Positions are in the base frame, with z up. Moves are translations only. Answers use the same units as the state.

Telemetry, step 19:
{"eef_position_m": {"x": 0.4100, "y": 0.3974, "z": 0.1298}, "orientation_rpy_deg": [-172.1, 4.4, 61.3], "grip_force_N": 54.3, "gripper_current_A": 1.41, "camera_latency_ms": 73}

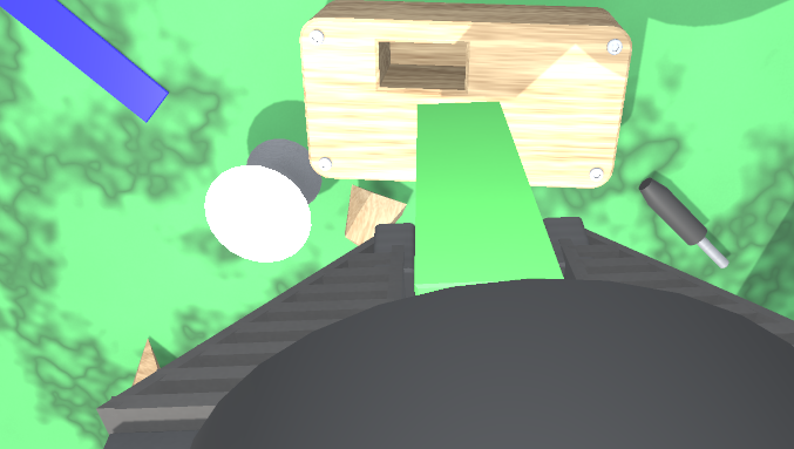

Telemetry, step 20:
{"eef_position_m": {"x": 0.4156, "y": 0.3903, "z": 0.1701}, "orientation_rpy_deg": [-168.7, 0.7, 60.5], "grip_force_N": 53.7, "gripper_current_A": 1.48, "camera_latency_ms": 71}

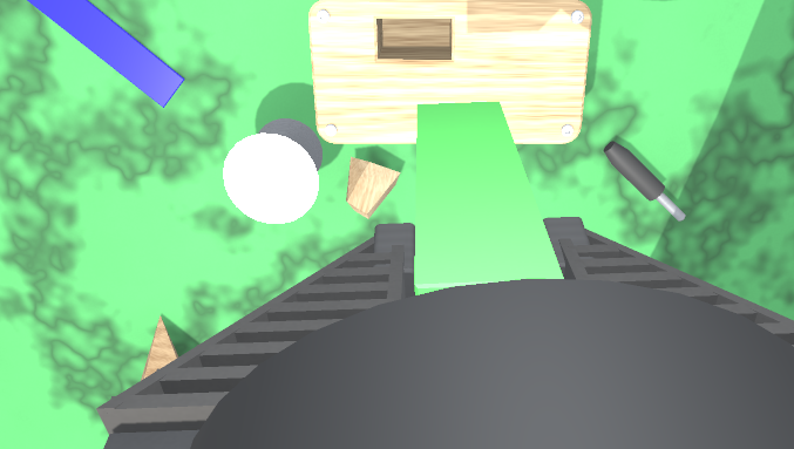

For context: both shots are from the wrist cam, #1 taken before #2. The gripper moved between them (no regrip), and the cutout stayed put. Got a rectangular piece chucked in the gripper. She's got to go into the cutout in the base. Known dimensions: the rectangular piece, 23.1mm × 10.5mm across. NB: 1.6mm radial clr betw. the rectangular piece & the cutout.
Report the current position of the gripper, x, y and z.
{"x": 0.4156, "y": 0.3903, "z": 0.1701}
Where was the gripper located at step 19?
{"x": 0.4100, "y": 0.3974, "z": 0.1298}
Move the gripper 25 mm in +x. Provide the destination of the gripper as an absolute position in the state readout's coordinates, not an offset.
{"x": 0.4406, "y": 0.3903, "z": 0.1701}
